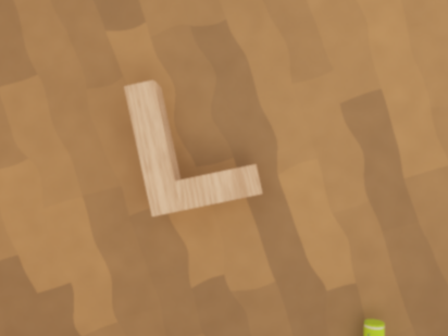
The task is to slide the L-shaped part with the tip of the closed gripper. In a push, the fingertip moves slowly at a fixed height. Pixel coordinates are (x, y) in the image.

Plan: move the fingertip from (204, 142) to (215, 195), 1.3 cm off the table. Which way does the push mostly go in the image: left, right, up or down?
down

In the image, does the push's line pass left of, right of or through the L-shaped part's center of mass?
Right of it

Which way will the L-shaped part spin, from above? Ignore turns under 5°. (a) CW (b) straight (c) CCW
a
